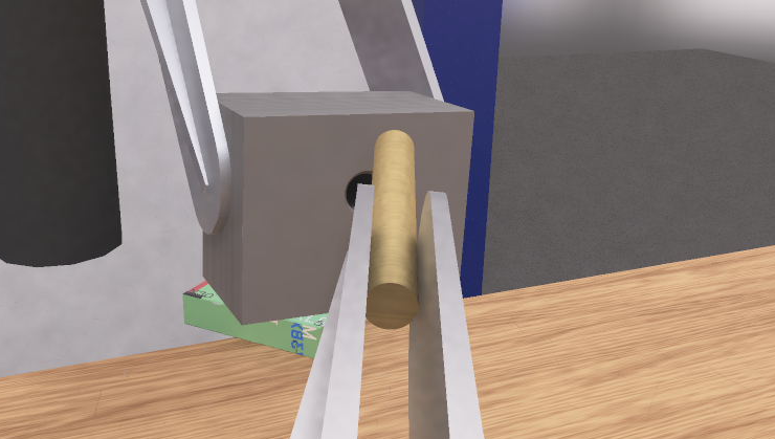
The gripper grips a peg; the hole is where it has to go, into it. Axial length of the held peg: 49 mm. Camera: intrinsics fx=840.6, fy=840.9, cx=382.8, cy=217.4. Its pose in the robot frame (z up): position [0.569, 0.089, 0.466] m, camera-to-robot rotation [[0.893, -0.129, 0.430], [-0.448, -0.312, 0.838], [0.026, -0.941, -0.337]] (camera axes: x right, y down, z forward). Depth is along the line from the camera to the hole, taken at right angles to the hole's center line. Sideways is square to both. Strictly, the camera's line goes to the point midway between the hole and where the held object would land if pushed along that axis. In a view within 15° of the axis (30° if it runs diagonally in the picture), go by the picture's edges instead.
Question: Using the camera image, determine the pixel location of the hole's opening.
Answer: (365, 193)
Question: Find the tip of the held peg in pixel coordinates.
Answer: (394, 148)
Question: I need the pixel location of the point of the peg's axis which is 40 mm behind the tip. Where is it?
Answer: (391, 268)
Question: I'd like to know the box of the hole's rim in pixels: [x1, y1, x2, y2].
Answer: [347, 174, 383, 212]
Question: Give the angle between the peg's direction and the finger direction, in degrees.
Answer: 0.0°
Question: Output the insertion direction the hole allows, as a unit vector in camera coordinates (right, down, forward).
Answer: [-0.45, -0.28, 0.85]
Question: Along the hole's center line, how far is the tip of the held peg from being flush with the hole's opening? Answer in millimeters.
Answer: 10.4 mm
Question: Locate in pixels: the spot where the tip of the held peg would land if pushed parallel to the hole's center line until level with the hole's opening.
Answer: (368, 136)
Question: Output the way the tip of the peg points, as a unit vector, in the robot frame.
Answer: [0.46, 0.88, 0.14]
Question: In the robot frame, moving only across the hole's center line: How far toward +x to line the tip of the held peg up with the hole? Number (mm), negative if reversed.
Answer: -0.5
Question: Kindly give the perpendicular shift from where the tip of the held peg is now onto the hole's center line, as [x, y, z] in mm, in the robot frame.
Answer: [-0.5, -0.4, -10.8]
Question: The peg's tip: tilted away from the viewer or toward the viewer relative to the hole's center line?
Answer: Away
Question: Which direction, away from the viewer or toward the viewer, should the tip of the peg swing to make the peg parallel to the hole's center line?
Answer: Toward
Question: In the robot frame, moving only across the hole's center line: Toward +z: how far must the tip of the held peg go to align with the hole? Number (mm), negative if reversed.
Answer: -10.8
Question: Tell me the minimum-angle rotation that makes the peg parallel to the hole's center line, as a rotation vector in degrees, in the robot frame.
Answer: [-11, 1, 28]
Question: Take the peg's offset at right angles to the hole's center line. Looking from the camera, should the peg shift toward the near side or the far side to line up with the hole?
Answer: Far side
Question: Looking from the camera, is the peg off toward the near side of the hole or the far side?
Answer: Near side
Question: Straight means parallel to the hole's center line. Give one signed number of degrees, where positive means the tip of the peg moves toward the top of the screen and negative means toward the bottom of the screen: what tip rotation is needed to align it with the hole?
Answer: -22.6
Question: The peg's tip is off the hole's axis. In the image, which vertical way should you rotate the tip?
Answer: Down
